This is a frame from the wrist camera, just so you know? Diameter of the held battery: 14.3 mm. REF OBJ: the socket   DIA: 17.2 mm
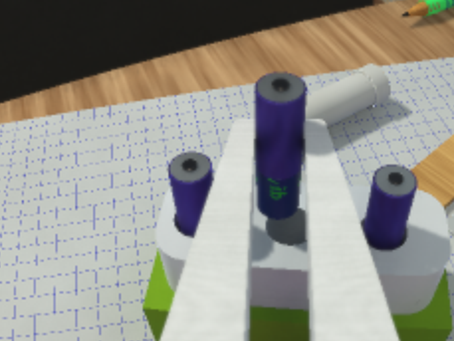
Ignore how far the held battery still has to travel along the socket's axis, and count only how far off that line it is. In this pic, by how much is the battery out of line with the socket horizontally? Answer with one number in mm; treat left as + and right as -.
+4.4 mm
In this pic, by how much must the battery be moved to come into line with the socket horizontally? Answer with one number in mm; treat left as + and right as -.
-4.4 mm
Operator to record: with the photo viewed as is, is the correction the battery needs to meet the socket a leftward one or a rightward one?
Rightward
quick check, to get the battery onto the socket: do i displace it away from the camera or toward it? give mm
toward the camera, 2.0 mm
